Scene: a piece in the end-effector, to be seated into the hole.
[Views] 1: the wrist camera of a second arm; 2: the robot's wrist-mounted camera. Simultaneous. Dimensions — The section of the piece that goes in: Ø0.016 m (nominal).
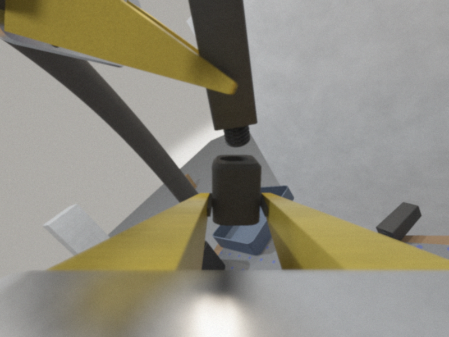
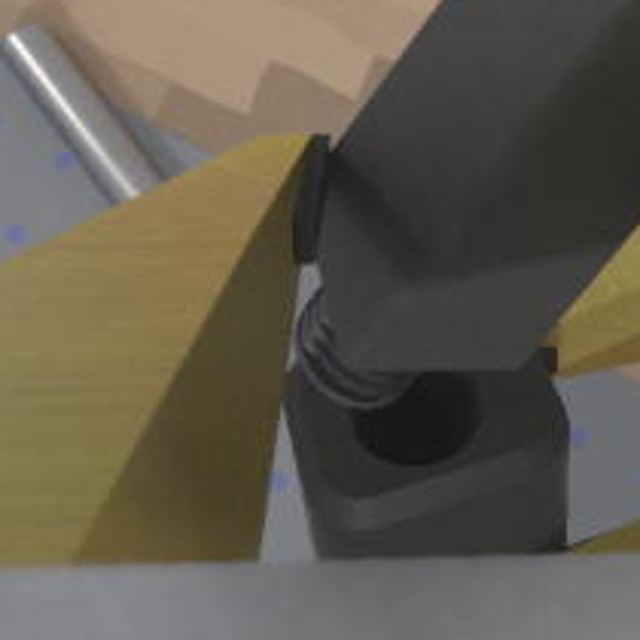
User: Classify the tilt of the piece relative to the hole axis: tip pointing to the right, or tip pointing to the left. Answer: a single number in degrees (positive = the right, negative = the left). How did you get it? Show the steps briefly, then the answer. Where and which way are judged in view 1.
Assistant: Tip at (237, 140)
50 mm back along its center line: (224, 53)
If it were straight, that would be at (239, 51)
The difference has a component of 14.0 px to the left
At about 1.93 px/mm, that's 14.0 / 1.93 = 7.3 mm
Its tail end leans asin(7.3 / 50) = 8° that way, so its tip points to the right
Final answer: +8
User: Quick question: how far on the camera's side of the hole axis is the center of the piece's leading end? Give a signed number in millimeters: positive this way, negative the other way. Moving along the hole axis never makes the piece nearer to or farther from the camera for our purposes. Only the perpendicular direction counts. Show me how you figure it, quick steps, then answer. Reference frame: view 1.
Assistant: View 1: tip at (237, 140), hole at (233, 158)
View 2: tip at (350, 352), hole at (415, 404)
Let g be the gap along the axis, d the offset away from view 1's camera, and s the offset to the right in view 1
s ≈ 2.3 mm
In view 1 it looks 11.3 mm out along the axis: 0.98 g + 0.18 d = 11.3
In view 2 it looks -7.3 mm across the axis (right is positive): -0.99 d - 0.16 s = -7.3
Solving: g = 10.2 mm, d = 7.0 mm
Final answer: -7.0
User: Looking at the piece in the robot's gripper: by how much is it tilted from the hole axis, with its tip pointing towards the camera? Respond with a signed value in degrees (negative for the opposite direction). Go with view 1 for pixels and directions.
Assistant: -29
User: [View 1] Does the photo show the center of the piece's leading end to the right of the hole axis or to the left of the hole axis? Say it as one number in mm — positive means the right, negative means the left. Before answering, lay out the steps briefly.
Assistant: Tip at (237, 140), hole at (233, 158)
Gap along the axis ≈ 10.2 mm
Pushed straight in, it lands at (237, 156)
Its miss has a component of 3.8 px to the right
Scale that way ≈ 1.63 px/mm
Offset = 3.8 / 1.63 = 2.3 mm
Final answer: +2.3
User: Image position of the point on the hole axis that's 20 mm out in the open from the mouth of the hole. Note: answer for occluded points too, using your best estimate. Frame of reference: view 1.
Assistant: (234, 124)
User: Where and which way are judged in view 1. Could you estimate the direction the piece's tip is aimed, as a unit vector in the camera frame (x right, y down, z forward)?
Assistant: [0.17, 0.73, 0.66]
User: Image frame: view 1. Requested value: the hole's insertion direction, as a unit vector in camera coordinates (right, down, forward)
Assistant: [0.00, 0.97, 0.23]
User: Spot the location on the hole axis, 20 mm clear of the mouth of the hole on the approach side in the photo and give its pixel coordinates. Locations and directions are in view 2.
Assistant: (405, 302)
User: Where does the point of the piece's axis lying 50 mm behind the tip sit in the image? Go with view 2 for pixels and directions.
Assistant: (561, 83)
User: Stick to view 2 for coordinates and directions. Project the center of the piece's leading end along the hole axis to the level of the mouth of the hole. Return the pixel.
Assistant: (358, 402)
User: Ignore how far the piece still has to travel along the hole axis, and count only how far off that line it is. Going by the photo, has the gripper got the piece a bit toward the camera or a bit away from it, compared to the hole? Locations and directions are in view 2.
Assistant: A bit away from the camera, 1.5 mm.
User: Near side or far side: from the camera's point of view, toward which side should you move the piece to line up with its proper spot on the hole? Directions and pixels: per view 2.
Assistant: Near side
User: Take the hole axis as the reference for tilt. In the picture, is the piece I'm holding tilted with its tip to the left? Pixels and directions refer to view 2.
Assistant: Yes
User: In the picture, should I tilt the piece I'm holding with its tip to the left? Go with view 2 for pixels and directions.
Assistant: No
